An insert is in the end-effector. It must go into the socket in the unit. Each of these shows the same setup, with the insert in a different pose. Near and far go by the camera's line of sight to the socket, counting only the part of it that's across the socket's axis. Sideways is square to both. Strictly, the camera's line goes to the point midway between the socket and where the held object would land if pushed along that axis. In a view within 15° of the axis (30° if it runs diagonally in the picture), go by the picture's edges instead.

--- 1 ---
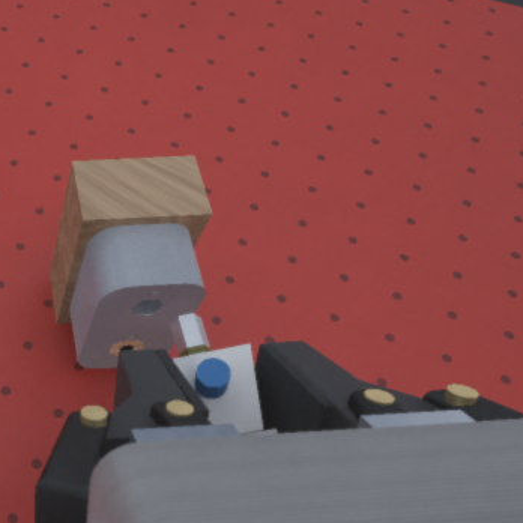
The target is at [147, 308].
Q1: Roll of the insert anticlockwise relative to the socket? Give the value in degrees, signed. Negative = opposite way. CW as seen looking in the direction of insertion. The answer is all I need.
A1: 16

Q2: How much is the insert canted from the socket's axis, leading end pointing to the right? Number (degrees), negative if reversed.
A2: -2

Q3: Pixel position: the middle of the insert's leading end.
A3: [185, 320]

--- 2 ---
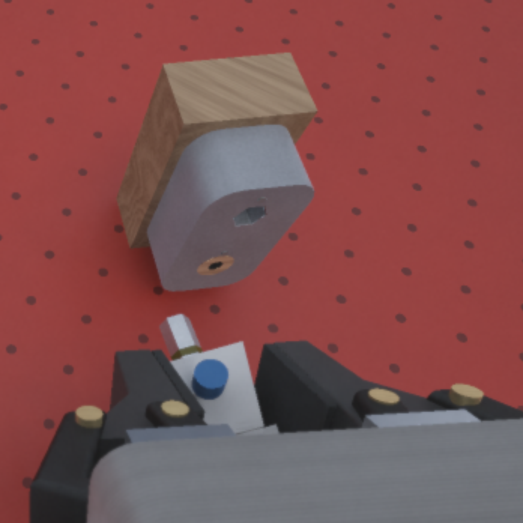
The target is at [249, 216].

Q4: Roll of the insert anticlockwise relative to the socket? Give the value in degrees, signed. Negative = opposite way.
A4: 14

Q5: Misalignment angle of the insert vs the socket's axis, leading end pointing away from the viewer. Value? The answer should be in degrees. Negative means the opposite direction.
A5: 1

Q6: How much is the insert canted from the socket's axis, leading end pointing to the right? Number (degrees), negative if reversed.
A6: -5

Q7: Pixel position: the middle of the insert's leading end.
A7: [173, 321]

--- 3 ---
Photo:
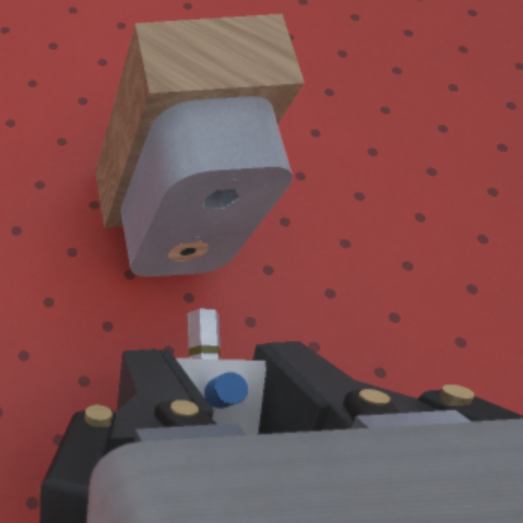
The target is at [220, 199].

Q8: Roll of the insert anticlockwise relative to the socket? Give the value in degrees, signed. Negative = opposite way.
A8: 1

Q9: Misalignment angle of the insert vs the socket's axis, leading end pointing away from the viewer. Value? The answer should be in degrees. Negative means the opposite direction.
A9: -5

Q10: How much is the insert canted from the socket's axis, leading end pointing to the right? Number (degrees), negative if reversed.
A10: 9

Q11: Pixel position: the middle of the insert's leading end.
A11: [202, 313]

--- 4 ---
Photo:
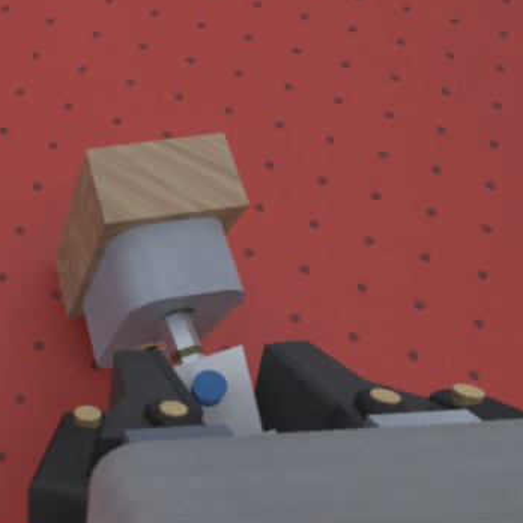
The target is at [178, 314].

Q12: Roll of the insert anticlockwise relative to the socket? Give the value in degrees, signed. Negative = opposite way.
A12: 18

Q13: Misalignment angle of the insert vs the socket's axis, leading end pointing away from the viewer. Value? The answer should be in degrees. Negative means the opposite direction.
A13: -3

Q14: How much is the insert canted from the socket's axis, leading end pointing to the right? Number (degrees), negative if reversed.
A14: -5

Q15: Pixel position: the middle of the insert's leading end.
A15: [172, 318]

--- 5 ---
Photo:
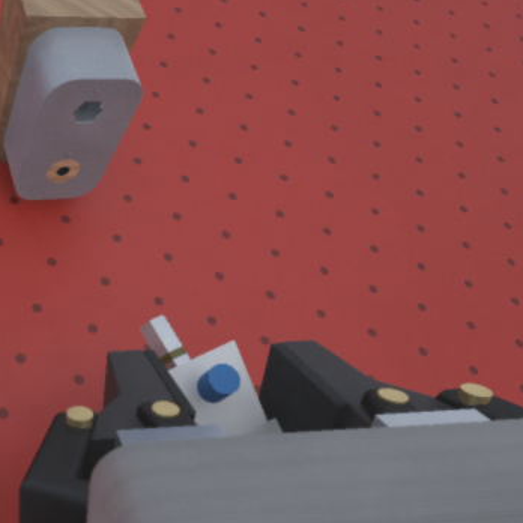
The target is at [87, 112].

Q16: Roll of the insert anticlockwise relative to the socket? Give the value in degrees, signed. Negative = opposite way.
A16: 9

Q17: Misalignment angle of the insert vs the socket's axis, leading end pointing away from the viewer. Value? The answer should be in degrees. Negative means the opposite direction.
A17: -9

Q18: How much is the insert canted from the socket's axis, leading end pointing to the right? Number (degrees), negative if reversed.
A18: -12

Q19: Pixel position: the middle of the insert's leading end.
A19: [152, 322]
